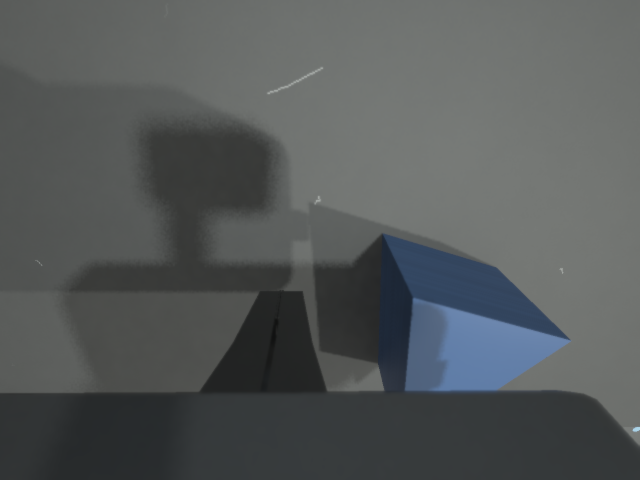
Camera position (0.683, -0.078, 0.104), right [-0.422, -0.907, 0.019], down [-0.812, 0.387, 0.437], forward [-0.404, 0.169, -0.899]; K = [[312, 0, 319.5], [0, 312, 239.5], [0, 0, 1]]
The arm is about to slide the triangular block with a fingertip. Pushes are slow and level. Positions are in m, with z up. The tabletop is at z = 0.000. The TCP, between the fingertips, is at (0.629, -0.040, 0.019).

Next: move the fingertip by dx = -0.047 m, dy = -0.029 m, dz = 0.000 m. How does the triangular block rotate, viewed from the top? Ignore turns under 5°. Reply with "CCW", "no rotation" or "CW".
CCW
